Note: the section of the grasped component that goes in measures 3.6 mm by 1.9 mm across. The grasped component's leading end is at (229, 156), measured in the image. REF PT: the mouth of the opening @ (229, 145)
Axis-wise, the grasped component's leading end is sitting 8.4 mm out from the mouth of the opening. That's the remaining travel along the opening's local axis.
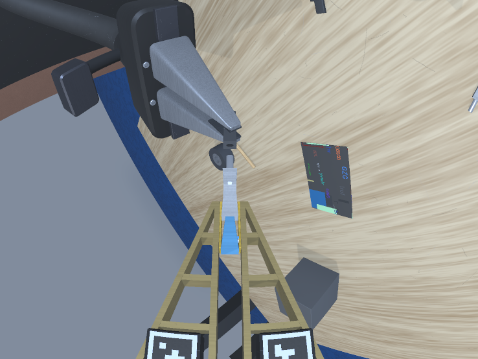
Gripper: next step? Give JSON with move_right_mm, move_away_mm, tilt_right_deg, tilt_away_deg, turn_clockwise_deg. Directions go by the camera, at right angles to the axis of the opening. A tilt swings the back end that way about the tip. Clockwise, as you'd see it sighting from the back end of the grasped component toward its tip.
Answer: {"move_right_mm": 0.0, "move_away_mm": 0.0, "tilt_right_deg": 0, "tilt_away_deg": 0, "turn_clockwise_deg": 0}
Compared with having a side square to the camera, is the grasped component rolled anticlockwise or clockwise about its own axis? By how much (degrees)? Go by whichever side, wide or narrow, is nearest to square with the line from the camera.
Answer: Can't tell exactly from this view: somewhere between 28 degrees clockwise and 18 degrees anticlockwise. I'd look again from closer, or from another side.
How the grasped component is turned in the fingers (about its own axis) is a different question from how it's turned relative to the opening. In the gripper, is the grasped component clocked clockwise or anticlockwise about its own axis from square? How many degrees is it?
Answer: Can't tell exactly from this view: probably between 16 degrees clockwise and 31 degrees anticlockwise. A closer look or another angle would help.
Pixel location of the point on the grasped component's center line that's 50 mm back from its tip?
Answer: (229, 245)
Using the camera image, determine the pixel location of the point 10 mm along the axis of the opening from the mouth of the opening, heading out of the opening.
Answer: (229, 158)
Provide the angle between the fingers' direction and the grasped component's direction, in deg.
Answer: 0 degrees
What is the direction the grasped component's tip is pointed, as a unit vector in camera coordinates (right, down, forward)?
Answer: [0.00, -0.65, 0.76]
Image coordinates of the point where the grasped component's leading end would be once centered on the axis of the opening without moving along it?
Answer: (229, 156)
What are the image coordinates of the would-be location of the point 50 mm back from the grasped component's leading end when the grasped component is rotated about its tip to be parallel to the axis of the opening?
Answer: (229, 245)
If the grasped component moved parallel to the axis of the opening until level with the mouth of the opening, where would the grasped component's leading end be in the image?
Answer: (229, 145)
